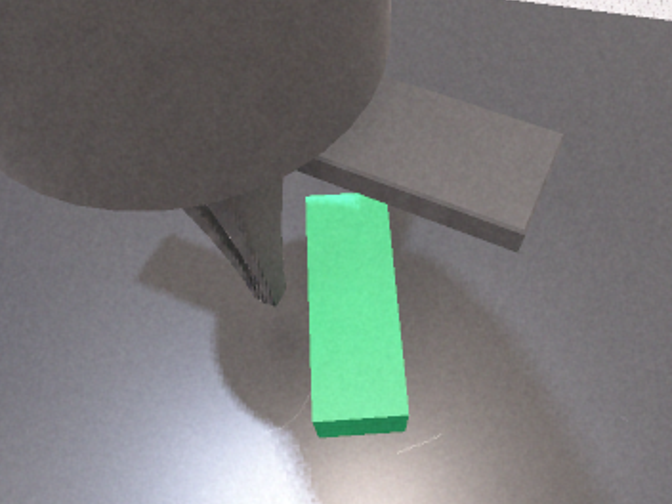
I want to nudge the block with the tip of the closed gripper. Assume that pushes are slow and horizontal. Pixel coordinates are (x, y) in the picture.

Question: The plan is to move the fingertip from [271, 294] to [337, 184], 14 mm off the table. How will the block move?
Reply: It slides, and turns clockwise by about 10° (seen from above).
